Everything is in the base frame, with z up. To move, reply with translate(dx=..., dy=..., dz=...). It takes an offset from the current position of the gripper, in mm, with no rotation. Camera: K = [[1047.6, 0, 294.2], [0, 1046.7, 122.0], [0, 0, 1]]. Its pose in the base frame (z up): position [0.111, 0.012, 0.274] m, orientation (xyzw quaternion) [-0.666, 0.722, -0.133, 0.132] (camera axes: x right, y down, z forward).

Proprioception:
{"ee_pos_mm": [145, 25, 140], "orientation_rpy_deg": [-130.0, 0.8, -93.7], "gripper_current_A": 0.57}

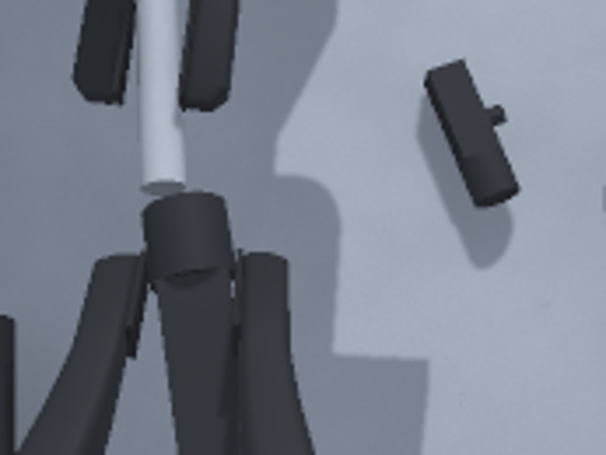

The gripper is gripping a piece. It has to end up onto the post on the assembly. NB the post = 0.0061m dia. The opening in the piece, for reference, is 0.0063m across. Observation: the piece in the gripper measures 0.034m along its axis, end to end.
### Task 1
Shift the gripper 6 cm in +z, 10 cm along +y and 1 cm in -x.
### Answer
translate(dx=-10, dy=100, dz=60)

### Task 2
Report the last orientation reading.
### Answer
[-130.0, 0.8, -93.7]
